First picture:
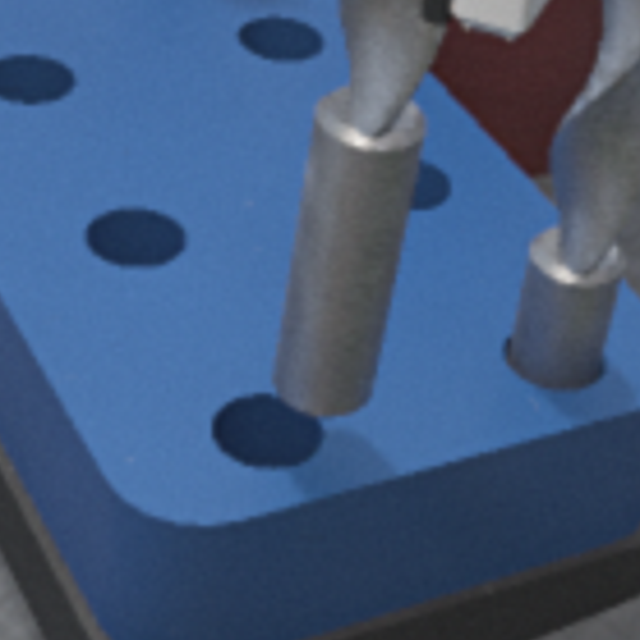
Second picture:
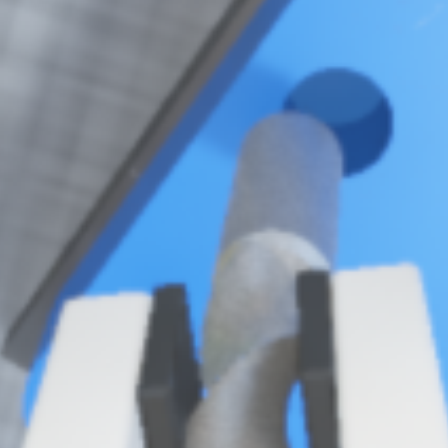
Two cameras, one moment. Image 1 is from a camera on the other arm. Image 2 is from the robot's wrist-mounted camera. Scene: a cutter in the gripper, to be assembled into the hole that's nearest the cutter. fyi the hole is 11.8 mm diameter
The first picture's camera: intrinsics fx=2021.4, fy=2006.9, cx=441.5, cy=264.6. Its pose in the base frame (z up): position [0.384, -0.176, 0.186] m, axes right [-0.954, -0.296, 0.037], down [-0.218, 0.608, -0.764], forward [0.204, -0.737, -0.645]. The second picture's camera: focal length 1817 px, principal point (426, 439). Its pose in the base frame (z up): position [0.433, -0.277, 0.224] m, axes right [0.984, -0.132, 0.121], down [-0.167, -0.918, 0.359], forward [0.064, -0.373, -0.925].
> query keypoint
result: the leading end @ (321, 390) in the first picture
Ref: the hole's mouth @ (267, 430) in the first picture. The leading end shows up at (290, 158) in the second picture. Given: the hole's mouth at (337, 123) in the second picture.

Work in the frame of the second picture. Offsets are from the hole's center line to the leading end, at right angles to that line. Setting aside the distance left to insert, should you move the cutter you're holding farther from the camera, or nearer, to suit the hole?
Nearer

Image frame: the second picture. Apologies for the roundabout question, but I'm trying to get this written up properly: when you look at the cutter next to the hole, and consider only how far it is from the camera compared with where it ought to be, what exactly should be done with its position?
Move it closer to the camera

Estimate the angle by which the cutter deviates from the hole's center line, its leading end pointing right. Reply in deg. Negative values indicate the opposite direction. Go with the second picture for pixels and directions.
2

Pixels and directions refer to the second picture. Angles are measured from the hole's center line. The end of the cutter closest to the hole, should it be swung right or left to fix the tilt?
It should be swung left.

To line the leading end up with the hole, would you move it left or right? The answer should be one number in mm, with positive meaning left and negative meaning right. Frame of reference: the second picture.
-4.7

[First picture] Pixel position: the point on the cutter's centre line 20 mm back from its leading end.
(349, 235)

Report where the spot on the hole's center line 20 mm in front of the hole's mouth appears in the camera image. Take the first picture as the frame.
(285, 281)

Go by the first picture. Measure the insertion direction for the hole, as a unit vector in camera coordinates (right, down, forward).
[-0.14, 0.79, 0.59]

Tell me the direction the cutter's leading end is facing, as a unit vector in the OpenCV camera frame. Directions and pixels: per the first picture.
[-0.17, 0.79, 0.59]

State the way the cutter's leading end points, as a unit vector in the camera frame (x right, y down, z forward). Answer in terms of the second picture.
[-0.02, -0.46, 0.89]

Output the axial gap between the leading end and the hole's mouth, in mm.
6.8

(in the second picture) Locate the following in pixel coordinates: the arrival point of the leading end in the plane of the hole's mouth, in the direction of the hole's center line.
(291, 138)

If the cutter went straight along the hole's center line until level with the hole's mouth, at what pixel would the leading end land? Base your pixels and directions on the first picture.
(314, 439)
